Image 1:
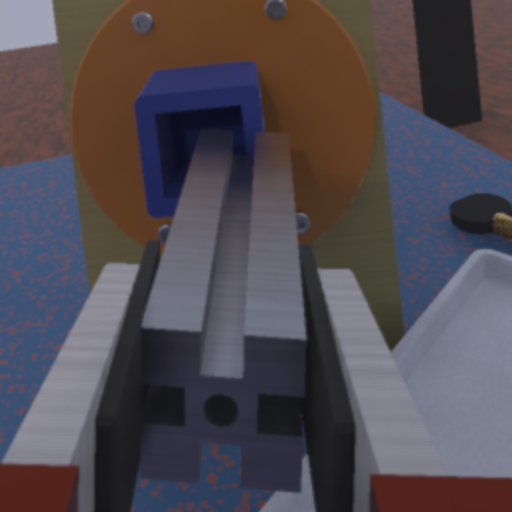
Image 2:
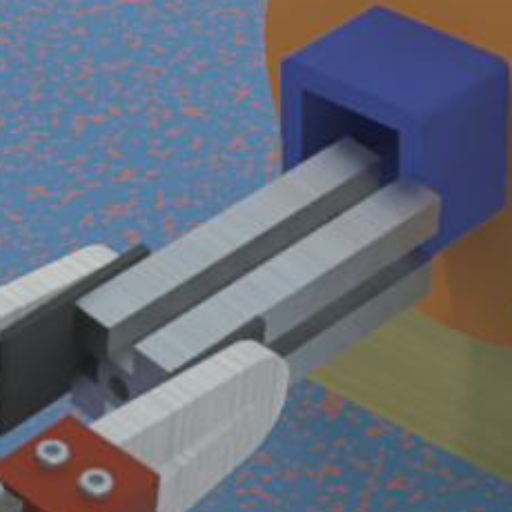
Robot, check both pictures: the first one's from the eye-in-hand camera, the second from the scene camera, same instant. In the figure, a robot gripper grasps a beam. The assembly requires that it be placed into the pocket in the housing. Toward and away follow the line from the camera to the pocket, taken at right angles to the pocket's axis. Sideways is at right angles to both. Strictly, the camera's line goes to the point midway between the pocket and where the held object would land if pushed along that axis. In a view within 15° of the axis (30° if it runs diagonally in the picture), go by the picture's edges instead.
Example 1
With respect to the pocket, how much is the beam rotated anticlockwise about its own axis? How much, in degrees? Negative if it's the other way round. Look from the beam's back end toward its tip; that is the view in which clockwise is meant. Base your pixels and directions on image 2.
-8
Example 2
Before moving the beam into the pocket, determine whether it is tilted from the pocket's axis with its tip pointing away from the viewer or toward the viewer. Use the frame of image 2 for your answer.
Toward
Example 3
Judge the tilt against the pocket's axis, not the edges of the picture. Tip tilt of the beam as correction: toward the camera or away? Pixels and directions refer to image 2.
As correction, the tip should be tilted 3° away from the camera.
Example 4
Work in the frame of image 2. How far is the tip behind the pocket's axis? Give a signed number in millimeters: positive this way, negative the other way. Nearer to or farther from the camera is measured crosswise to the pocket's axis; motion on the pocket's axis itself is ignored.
-2.5
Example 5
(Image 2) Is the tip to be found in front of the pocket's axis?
Yes
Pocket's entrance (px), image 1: (202, 152)
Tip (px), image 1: (243, 173)
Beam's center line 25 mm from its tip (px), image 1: (237, 240)
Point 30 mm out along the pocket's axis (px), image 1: (188, 223)
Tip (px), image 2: (388, 214)
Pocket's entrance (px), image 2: (349, 163)
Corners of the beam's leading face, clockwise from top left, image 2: (347, 135), (441, 196), (429, 293), (337, 232)
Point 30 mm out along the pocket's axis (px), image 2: (222, 244)
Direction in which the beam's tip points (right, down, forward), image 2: [0.66, -0.38, 0.65]
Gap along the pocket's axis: 1.2 mm
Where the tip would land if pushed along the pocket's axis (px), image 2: (392, 211)
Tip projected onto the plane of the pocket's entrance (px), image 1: (243, 171)
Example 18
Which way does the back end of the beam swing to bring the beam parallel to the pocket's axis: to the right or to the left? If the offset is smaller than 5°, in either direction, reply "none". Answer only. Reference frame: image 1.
none
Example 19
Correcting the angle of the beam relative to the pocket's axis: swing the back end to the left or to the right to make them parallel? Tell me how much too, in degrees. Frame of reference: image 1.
2° right
